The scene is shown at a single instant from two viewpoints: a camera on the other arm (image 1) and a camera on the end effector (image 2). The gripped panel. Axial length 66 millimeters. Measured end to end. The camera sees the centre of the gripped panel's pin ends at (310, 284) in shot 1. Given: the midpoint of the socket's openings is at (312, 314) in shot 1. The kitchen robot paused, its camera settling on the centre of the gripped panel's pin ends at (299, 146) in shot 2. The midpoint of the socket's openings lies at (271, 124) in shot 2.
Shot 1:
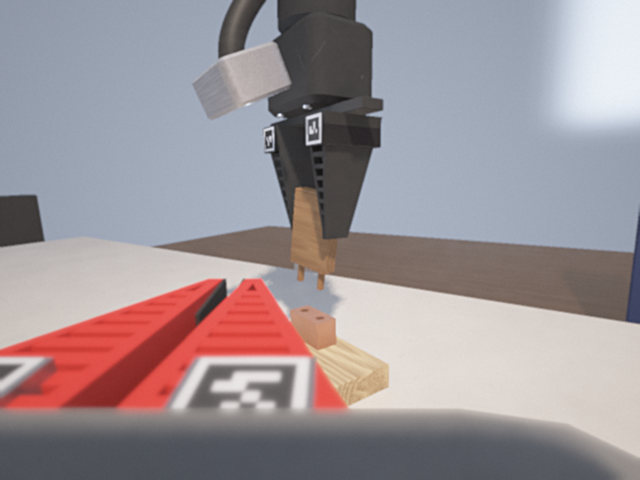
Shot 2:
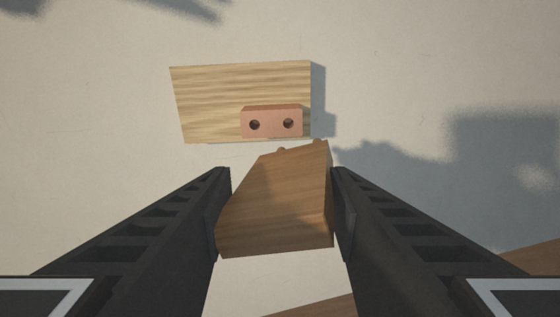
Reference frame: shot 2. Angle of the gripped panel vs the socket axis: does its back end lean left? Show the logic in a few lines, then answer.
Tip at (299, 146)
50 mm back along its center line: (279, 204)
If it were straight, that would be at (311, 201)
The difference has a component of 31.8 px left
At about 3.29 px/mm, that's 31.8 / 3.29 = 9.7 mm
Its back end leans asin(9.7 / 50) = 11° that way, so its tip points right
=> yes

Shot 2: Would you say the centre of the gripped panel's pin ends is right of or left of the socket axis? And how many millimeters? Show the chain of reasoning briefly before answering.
Tip at (299, 146), socket at (271, 124)
Gap along the axis ≈ 15.5 mm
Pushed straight in, it lands at (297, 137)
Its miss has a component of 25.0 px right
Scale that way ≈ 1.83 px/mm
Offset = 25.0 / 1.83 = 13.7 mm
=> 13.7 mm right

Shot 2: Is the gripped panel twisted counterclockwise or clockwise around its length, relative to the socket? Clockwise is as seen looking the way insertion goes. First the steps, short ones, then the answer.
Across its tip, its midline runs from (277, 152) to (322, 141)
Matched to the socket, that would run from (276, 146) to (323, 147)
So it's rolled about 16° counterclockwise
=> counterclockwise

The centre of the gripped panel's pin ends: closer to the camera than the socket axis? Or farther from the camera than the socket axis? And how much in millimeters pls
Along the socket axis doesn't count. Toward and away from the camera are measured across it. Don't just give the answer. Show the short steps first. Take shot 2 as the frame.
Shot 2: tip at (299, 146), socket at (271, 124)
Shot 1: tip at (310, 284), socket at (312, 314)
Let g be the gap along the axis, d the offset away from shot 2's camera, and s the offset to the right in shot 2
s ≈ 13.7 mm
In shot 2 it looks 9.0 mm out along the axis: 0.25 g + 0.95 d - 0.21 s = 9.0
In shot 1 it looks 20.2 mm out along the axis: 0.94 g + 0.2 d + 0.29 s = 20.2
Solving: g = 15.5 mm, d = 8.4 mm
=> 8.4 mm farther

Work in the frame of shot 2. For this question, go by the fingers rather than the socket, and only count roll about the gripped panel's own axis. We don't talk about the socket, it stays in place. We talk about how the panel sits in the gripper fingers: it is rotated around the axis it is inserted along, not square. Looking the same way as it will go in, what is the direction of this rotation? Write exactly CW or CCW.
CCW

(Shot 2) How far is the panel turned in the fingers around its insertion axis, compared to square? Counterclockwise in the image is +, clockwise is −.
18°

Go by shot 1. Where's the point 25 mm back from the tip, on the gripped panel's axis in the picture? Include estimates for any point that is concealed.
(313, 251)

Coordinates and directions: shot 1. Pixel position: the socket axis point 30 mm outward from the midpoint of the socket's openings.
(310, 270)

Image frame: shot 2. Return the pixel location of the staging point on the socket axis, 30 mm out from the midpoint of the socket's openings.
(269, 141)

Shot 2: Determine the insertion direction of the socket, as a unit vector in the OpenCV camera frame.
[0.00, -0.38, 0.93]

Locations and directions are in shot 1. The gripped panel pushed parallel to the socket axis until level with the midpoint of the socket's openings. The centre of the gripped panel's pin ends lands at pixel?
(310, 305)
